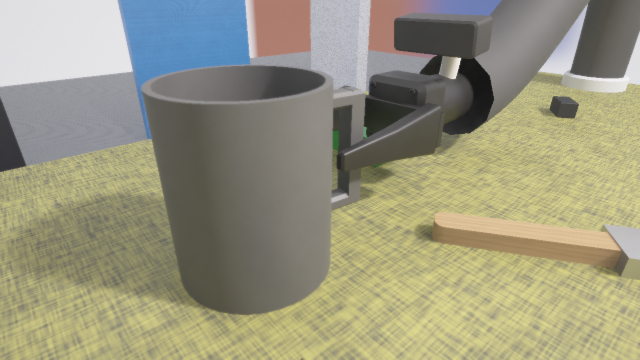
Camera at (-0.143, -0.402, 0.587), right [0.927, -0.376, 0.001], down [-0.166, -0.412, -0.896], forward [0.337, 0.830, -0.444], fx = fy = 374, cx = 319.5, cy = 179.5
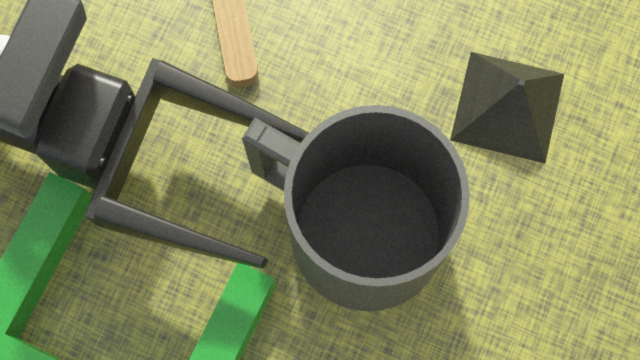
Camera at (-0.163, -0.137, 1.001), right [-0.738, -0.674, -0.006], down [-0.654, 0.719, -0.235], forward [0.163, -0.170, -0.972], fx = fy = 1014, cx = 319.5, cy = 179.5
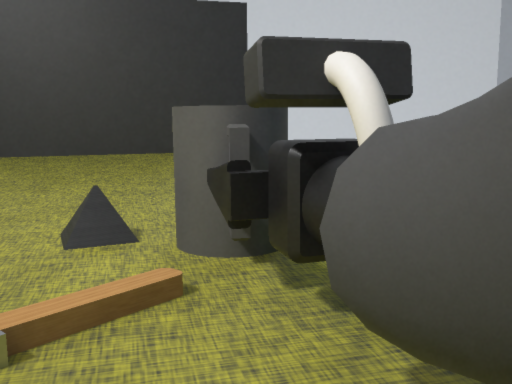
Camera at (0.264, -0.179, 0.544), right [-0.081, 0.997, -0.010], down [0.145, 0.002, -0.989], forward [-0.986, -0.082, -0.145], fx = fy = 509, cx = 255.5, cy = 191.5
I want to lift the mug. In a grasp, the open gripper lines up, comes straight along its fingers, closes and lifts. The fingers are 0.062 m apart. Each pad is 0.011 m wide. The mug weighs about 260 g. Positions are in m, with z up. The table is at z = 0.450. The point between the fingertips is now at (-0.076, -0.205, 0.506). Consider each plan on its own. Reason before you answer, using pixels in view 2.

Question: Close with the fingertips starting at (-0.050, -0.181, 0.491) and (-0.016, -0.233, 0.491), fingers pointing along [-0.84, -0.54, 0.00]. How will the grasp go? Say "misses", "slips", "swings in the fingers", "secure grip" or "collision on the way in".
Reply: Open fingertips: (221, 207) and (243, 94)
Their height above the table: 0.041 m
Way in: a finger hits the U-shaped piece at (33, 200).
Answer: collision on the way in

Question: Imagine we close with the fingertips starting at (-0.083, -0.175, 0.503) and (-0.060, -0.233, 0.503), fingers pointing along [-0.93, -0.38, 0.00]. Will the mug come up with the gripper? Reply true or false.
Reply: Open fingertips: (259, 254) and (303, 142)
Their height above the table: 0.053 m
Way in: clear.
The fingers overlap it by 0.024 m from their tips.
Width at the pads: 0.011 m
Once gripped, the pads press on it head-on.
Weight: about 260 g
Center of mass: (360, 213)
The pads can hold that.
Answer: true
